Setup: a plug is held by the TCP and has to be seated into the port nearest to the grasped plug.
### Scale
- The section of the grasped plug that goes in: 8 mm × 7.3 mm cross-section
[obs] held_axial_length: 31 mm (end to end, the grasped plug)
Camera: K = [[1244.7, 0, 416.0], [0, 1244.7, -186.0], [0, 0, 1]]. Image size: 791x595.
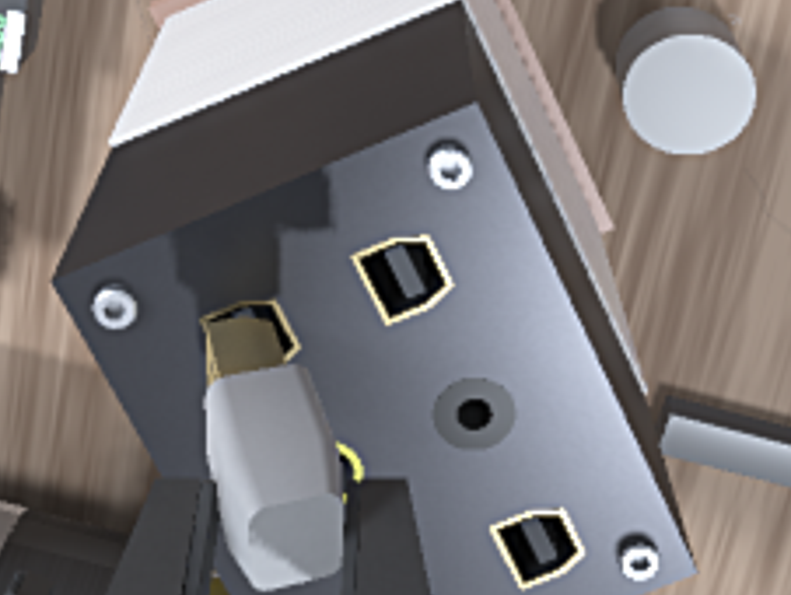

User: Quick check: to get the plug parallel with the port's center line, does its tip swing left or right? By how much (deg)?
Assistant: 15° right

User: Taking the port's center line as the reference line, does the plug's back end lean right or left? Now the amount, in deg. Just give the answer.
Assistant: 15° right

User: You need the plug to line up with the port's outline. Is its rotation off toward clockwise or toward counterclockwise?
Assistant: It's off toward clockwise.

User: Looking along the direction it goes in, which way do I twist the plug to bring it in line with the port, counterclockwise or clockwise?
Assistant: Twist it 24° counterclockwise.

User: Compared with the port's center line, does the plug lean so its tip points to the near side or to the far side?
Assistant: far side

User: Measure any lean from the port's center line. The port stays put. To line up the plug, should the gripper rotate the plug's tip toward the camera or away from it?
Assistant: Rotate the tip 8° toward the camera.

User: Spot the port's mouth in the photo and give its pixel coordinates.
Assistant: [252, 338]

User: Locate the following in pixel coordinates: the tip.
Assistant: [239, 350]

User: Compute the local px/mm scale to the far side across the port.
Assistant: 7.9

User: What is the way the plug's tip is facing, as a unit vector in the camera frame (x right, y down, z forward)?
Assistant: [-0.30, -0.13, 0.95]

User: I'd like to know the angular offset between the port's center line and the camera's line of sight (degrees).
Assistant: 36

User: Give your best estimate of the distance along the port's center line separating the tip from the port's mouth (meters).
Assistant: 0.0018

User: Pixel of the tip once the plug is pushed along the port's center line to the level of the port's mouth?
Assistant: [241, 339]
